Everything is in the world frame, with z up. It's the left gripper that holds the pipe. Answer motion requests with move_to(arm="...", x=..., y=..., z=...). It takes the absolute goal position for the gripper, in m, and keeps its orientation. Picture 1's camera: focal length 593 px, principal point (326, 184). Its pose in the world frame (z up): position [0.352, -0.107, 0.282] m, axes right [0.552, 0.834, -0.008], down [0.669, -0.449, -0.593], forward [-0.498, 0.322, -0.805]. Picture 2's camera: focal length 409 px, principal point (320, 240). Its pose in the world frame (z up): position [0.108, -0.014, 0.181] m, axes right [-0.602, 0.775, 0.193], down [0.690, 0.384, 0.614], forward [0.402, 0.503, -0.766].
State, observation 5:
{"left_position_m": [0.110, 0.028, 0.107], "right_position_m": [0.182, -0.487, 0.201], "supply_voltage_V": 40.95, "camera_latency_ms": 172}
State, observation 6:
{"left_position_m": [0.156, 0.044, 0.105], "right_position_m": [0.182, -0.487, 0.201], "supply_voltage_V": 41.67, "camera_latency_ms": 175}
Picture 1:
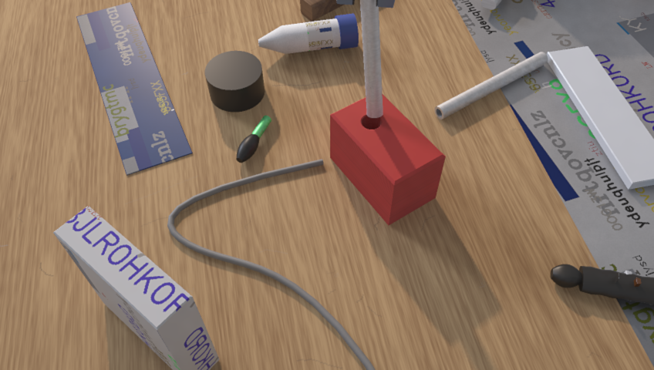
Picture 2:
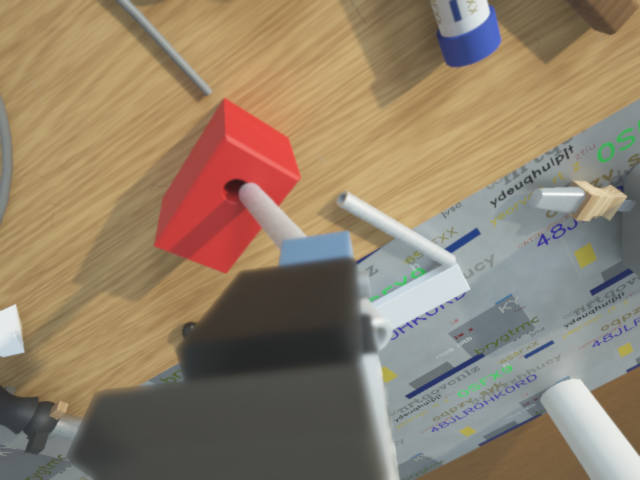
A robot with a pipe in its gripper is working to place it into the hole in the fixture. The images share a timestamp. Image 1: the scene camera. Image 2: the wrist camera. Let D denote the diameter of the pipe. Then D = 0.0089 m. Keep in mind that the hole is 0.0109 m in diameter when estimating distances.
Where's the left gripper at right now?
[0.156, 0.044, 0.105]

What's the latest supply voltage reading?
41.67 V

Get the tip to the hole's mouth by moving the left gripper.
move_to(arm="left", x=0.159, y=0.040, z=0.104)
